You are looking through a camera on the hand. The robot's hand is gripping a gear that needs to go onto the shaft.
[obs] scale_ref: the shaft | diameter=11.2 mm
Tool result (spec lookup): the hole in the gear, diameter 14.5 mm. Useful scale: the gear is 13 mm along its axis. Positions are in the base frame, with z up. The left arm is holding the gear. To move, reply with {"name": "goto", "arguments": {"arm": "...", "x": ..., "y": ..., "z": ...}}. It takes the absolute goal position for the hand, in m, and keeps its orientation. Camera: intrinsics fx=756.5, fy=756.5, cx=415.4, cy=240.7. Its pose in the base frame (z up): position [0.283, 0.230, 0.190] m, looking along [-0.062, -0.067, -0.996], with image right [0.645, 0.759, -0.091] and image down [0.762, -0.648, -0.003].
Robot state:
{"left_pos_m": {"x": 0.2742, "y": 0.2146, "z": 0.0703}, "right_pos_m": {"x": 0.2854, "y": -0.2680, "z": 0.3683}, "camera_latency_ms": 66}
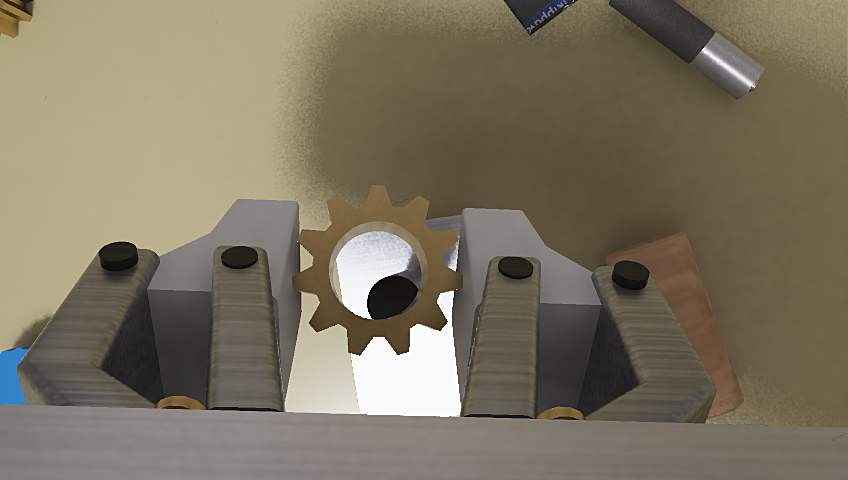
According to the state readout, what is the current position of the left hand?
{"x": 0.2742, "y": 0.2146, "z": 0.0703}

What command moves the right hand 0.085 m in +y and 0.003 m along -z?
{"name": "goto", "arguments": {"arm": "right", "x": 0.2854, "y": -0.1830, "z": 0.3653}}
